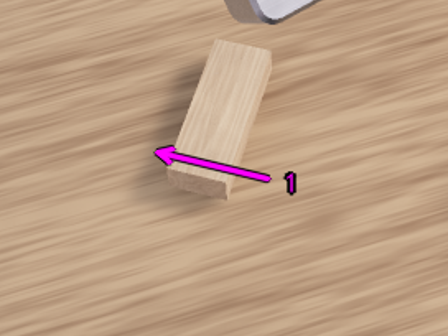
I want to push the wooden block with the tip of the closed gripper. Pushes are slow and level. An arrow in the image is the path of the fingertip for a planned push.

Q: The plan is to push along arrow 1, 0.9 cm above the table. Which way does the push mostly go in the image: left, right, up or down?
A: left

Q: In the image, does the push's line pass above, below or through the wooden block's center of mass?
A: Below it

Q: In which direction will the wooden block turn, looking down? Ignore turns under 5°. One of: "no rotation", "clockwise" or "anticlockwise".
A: clockwise
